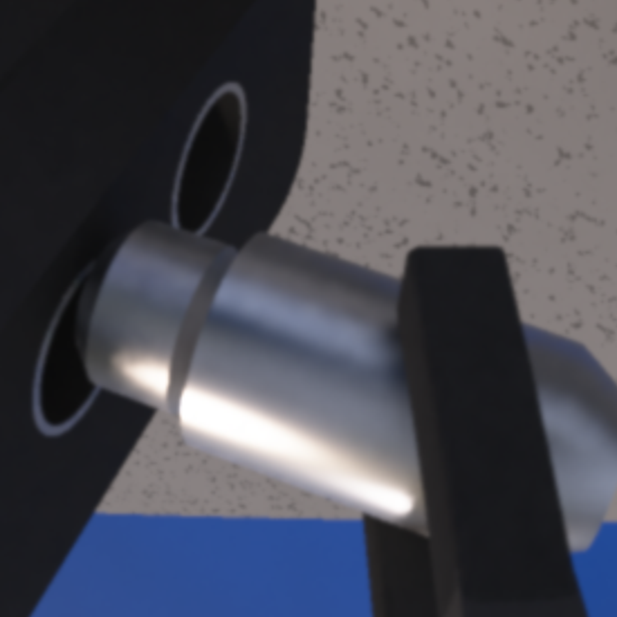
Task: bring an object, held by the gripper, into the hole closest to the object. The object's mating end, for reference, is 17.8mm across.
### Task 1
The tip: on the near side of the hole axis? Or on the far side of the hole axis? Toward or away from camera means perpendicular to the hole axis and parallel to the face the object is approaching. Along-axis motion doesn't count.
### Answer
near side
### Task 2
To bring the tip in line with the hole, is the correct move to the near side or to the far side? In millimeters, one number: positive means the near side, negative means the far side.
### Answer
-3.0
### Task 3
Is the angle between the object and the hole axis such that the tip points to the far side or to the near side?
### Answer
near side
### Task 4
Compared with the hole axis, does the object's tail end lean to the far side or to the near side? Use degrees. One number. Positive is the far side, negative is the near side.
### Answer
2
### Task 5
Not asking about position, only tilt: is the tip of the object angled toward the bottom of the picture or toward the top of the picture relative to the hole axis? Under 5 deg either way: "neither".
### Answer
neither
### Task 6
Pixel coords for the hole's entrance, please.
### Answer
(83, 344)
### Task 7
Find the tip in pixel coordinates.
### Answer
(104, 294)
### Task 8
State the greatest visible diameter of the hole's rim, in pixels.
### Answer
173
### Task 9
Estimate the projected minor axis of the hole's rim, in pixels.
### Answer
63
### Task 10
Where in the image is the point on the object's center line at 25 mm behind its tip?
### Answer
(331, 376)
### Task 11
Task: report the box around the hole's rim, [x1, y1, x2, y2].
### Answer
[38, 263, 124, 426]
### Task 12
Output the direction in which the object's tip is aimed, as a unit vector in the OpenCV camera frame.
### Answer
[-0.91, -0.34, 0.23]
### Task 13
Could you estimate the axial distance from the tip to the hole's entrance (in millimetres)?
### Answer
1.3
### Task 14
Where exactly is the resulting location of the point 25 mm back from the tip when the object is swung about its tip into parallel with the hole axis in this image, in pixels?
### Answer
(329, 378)
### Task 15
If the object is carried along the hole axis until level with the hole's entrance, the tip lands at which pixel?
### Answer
(92, 290)
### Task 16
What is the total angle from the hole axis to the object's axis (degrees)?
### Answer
2
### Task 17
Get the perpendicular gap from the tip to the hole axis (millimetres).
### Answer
6.4
